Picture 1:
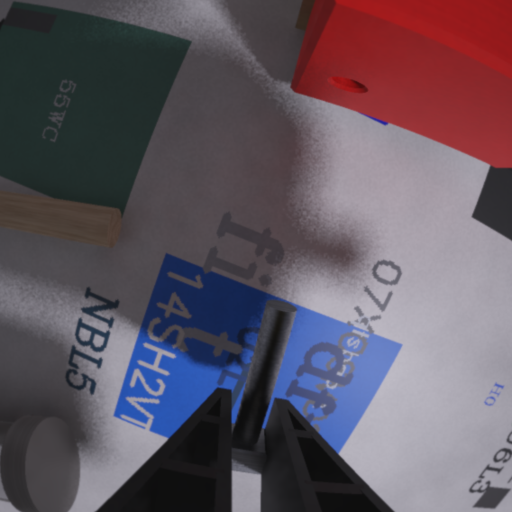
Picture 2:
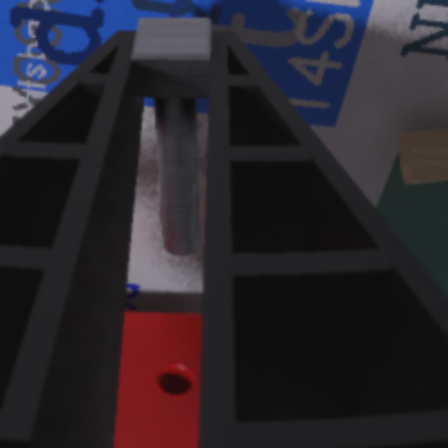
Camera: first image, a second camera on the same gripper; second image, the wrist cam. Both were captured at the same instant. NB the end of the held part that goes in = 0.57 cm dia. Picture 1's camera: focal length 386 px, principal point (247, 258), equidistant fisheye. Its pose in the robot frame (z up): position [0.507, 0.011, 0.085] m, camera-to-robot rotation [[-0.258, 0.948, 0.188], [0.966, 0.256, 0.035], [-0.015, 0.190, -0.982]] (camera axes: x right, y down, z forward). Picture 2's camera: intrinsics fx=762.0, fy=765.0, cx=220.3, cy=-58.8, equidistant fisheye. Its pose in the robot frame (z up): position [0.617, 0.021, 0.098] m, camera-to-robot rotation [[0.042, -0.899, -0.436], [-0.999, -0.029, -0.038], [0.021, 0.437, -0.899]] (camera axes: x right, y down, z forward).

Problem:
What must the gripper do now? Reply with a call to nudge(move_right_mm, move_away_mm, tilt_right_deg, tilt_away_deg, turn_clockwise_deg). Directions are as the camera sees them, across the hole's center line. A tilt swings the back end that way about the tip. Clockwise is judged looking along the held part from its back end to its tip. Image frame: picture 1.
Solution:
nudge(0.7, 0.3, -2, -2, 0)
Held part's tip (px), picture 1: (281, 305)
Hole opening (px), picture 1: (347, 85)
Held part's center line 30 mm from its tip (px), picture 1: (246, 433)
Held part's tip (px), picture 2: (181, 242)
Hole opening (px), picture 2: (175, 379)
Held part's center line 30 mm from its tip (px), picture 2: (174, 84)
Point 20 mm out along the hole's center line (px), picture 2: (175, 321)
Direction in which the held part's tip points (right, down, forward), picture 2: [0.00, 0.91, 0.41]
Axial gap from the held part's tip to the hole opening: 41.6 mm
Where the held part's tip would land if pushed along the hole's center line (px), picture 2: (179, 380)
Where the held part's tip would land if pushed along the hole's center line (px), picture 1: (343, 83)
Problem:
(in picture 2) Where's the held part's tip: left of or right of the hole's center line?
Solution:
Right
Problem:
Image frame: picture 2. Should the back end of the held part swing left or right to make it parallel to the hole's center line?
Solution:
Right
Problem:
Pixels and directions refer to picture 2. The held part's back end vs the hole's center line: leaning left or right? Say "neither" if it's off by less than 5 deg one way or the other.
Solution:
neither
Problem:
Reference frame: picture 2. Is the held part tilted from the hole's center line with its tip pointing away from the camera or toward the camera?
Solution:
Toward
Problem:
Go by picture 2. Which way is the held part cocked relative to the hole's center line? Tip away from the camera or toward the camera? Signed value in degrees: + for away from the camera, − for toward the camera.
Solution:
-2
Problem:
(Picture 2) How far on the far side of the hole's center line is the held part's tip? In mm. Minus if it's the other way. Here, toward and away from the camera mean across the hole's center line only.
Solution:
-0.1
